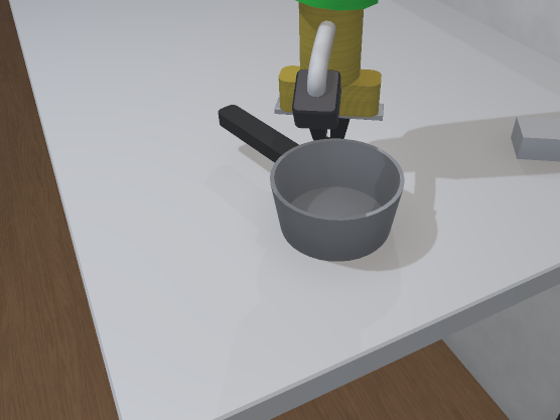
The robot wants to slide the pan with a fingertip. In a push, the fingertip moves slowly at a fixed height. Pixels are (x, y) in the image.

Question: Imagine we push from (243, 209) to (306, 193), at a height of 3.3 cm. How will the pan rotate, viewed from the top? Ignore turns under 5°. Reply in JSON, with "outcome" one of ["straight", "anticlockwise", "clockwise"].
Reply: {"outcome": "straight"}
